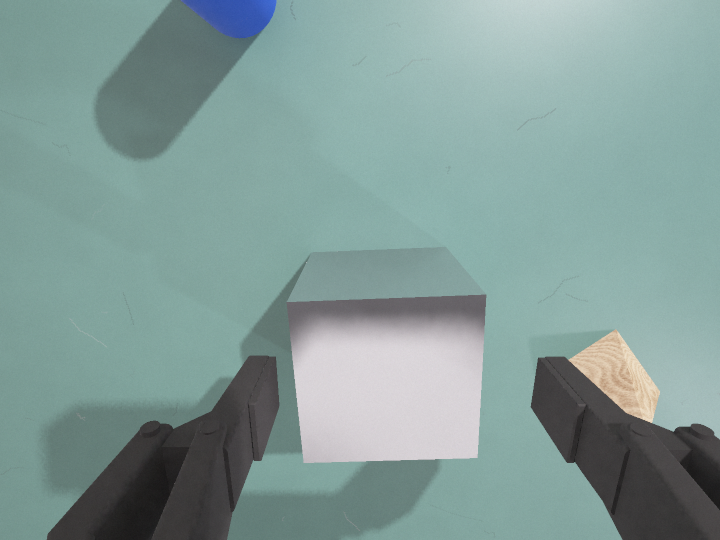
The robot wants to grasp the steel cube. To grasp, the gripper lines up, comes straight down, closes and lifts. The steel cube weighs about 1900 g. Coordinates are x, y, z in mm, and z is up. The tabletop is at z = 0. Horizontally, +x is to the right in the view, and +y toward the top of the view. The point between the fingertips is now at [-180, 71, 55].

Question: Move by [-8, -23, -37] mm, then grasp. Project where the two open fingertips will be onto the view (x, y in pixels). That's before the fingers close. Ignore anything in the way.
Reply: [280, 379] and [476, 380]

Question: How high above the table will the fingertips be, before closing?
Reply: 18 mm

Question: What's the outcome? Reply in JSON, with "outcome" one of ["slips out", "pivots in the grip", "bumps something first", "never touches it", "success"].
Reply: {"outcome": "pivots in the grip"}

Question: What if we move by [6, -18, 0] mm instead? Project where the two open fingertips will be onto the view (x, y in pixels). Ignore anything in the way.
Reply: [297, 422] and [544, 424]

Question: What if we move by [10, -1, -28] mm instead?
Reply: [315, 346] and [529, 346]

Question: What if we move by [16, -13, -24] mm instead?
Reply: [329, 376] and [544, 377]

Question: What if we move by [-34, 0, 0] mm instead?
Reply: [183, 380] and [437, 381]
